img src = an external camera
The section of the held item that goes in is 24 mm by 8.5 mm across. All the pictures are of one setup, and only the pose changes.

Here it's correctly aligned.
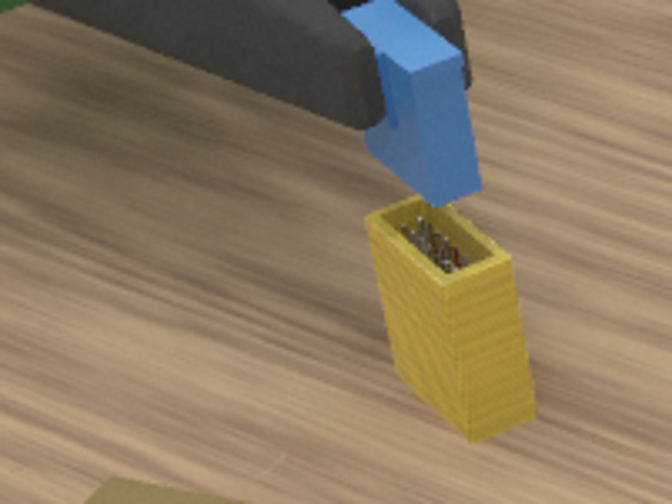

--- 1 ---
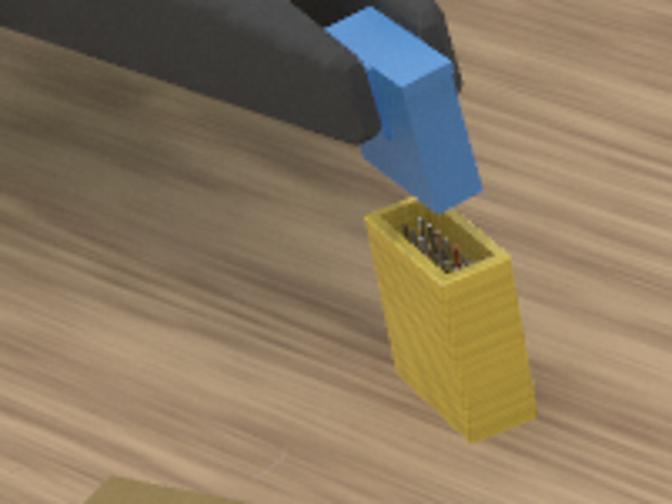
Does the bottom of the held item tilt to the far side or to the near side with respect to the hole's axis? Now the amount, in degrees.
3 degrees to the far side
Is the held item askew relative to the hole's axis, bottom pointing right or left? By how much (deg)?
5 degrees right
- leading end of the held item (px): (423, 176)
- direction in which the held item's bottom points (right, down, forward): [0.19, 0.71, 0.68]

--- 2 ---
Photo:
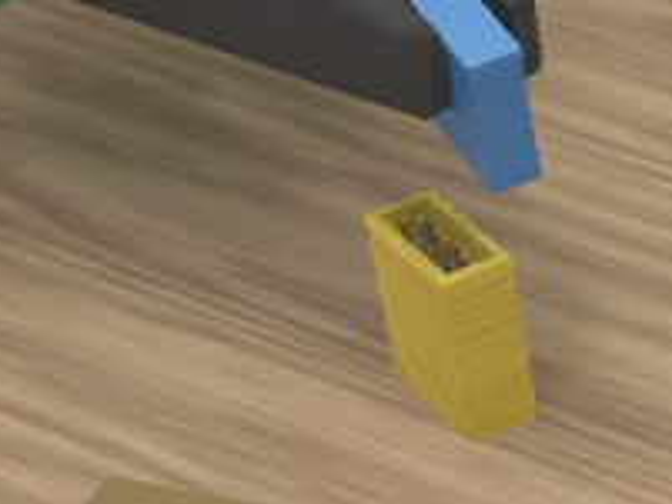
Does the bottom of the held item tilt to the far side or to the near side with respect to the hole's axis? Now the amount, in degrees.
6 degrees to the far side
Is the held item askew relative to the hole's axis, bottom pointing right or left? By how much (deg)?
1 degree right
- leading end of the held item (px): (487, 150)
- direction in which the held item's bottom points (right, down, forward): [0.12, 0.68, 0.72]

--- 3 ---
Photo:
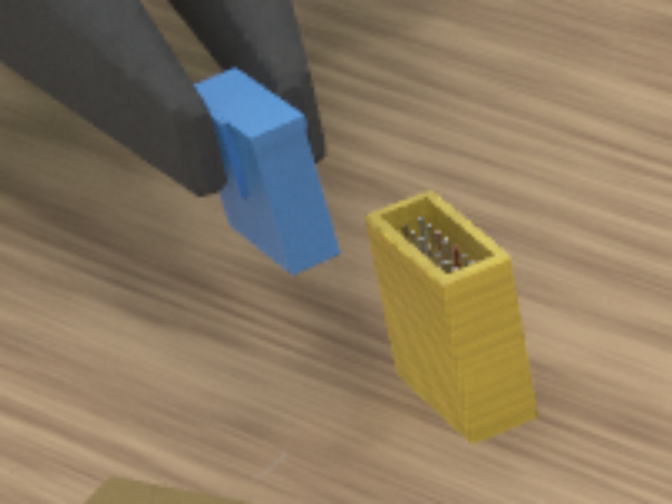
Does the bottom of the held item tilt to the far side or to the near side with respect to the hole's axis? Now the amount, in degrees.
3 degrees to the near side
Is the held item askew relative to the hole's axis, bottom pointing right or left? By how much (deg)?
4 degrees right
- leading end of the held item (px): (284, 240)
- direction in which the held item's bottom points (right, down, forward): [0.19, 0.77, 0.60]

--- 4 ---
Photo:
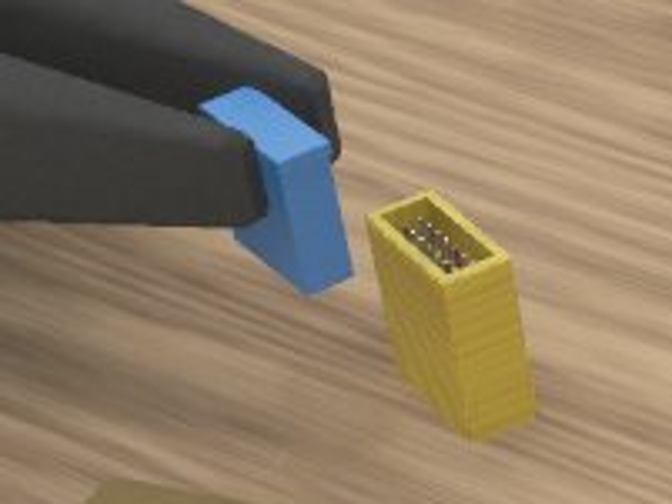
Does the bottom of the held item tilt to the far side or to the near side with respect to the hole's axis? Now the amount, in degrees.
0 degrees
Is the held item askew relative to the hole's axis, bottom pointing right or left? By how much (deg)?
0 degrees
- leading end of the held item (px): (294, 259)
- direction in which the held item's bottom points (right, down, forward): [0.12, 0.75, 0.65]

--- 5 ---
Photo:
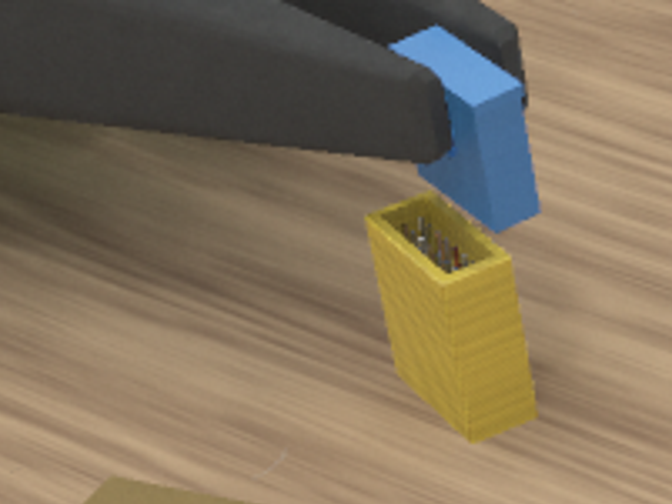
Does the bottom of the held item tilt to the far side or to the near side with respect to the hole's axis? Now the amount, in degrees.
3 degrees to the far side
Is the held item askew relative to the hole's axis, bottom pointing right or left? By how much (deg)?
1 degree right
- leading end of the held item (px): (479, 195)
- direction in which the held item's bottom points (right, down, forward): [0.12, 0.72, 0.68]

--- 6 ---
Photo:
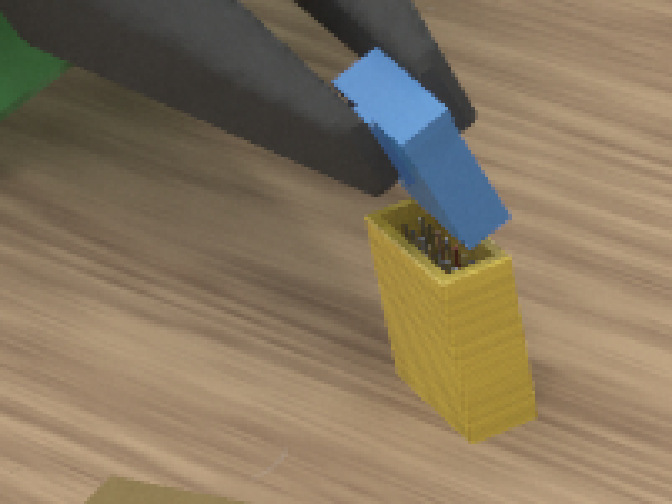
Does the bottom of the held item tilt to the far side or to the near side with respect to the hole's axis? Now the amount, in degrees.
8 degrees to the far side
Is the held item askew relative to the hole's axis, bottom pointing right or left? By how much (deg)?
18 degrees right
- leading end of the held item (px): (457, 204)
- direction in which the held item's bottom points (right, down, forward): [0.40, 0.57, 0.72]

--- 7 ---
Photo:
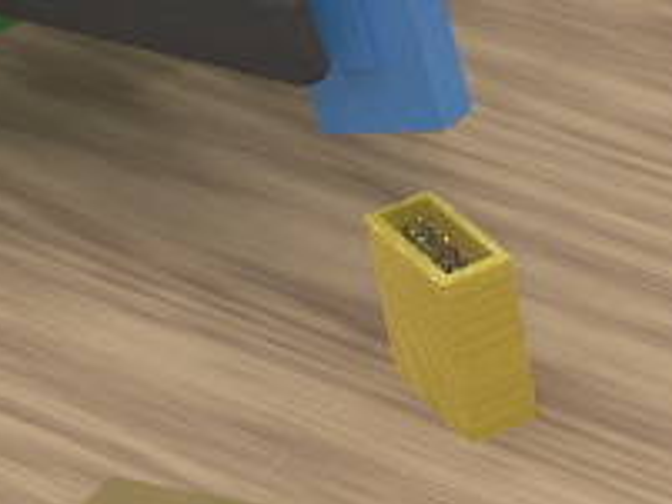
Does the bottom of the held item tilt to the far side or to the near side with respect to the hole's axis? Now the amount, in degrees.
11 degrees to the near side
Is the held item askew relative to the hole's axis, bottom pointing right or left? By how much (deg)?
4 degrees right
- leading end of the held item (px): (397, 123)
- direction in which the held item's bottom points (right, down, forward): [0.21, 0.84, 0.49]
